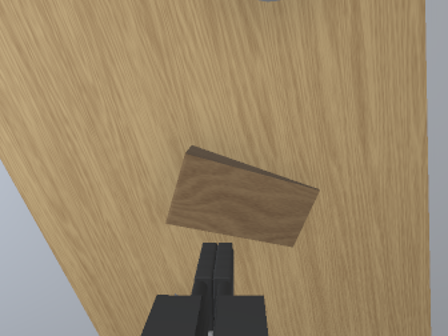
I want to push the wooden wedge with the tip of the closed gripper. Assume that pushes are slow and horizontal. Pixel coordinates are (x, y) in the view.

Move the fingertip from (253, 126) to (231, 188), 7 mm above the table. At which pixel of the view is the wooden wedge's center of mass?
(227, 197)

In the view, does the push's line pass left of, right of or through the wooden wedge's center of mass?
Through it

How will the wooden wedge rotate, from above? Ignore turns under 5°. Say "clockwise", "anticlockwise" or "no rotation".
no rotation
